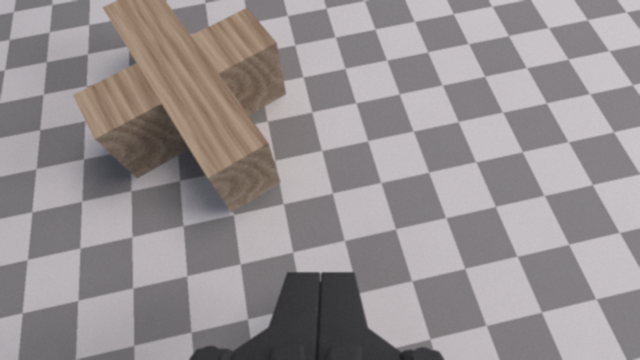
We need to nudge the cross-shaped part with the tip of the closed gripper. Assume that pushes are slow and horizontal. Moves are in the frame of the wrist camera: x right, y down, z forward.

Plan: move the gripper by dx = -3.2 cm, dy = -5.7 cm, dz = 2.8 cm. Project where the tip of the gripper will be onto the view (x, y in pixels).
(224, 93)

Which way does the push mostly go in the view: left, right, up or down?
up

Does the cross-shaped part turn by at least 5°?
Yes
